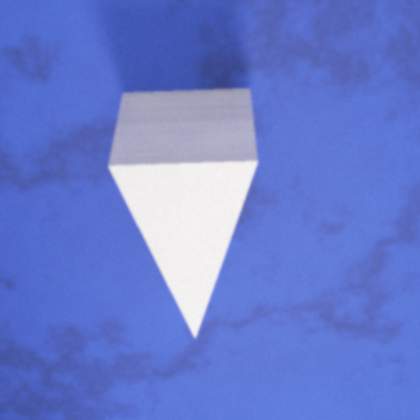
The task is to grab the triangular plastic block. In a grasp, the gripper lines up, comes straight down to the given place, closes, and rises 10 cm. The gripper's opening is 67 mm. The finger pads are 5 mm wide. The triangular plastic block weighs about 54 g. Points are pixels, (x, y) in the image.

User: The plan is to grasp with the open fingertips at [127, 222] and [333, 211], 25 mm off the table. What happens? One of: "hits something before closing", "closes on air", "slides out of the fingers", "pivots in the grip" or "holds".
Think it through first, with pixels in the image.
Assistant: Way in: clear.
The fingers overlap it by 18 mm from their tips.
Width at the pads: 22 mm
Once gripped, the pads press on it about 15° from head-on.
Weight: about 54 g
Center of mass: [189, 190], 8 mm horizontally from the middle of where it's gripped
The pads can hold that.
Answer: holds
